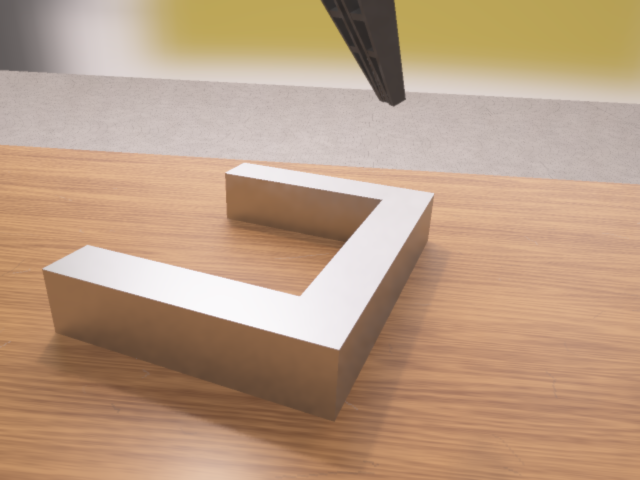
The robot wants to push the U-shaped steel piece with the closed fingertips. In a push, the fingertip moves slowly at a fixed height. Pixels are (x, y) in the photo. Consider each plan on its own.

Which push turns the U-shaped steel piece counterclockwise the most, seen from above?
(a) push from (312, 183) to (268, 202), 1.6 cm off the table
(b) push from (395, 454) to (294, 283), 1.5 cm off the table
(a)

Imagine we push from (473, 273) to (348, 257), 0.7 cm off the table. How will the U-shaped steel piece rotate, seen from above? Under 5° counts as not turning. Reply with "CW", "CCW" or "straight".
CCW

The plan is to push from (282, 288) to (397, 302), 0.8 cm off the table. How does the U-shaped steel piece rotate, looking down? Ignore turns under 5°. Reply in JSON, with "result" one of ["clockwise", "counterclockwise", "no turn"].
{"result": "counterclockwise"}

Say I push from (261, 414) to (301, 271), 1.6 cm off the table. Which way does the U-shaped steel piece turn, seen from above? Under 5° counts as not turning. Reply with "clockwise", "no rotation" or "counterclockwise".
no rotation

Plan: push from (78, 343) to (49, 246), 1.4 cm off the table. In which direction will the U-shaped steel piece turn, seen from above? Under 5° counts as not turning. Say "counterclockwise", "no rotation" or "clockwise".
clockwise

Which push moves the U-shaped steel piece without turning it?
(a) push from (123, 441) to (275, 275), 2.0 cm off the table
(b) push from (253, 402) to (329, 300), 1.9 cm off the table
(a)

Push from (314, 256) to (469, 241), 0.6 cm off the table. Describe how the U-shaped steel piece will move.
It slides, and turns clockwise by about 20° (seen from above).

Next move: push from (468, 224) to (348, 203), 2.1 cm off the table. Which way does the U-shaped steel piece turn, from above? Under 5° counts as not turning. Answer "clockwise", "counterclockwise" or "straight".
counterclockwise

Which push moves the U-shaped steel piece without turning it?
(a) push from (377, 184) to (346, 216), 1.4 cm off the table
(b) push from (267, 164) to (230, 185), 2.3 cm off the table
(a)
